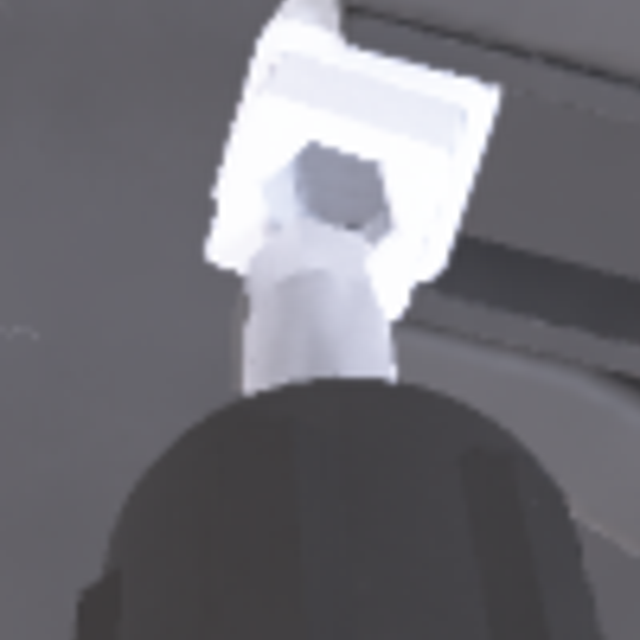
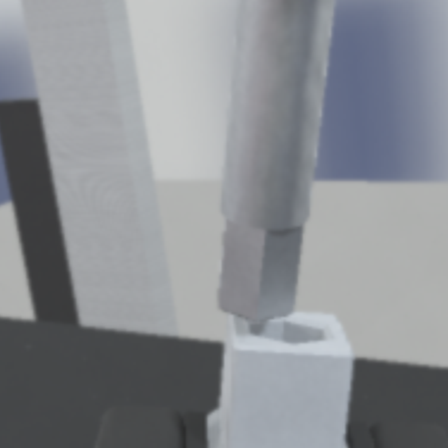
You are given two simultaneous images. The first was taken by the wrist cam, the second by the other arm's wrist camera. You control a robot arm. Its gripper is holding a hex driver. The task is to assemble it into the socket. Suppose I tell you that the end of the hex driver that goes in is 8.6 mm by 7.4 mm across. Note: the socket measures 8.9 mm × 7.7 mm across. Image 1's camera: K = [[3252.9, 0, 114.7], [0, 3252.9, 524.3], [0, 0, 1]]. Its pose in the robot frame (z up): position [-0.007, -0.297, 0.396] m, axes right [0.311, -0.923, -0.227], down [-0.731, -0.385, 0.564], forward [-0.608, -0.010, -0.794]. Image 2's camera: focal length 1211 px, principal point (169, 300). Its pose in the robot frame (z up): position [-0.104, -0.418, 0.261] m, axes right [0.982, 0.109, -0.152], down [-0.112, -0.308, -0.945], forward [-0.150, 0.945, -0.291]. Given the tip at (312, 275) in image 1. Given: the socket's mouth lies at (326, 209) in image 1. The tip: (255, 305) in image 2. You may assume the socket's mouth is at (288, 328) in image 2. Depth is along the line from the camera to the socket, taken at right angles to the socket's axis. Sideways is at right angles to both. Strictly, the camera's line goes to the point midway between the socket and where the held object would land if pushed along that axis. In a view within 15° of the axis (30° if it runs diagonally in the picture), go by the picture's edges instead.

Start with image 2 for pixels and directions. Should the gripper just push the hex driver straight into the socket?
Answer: No. Tilt the hex driver's rear end 10° farther from the camera, pivoting on its tip. Roll it 2° counterclockwise, as seen from its rear end. Shift the hex driver 3.5 mm right and 0.8 mm farther from the camera. Then push it straight in.
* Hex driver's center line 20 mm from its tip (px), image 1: (324, 404)
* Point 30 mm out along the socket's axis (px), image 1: (251, 371)
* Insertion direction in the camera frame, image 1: [0.19, -0.38, 0.90]
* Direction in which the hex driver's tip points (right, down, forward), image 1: [0.02, -0.43, 0.90]
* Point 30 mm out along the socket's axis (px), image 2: (317, 23)
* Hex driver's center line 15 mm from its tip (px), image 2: (269, 162)
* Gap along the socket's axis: 2.4 mm
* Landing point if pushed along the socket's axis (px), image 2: (253, 327)
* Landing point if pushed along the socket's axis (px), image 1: (317, 263)
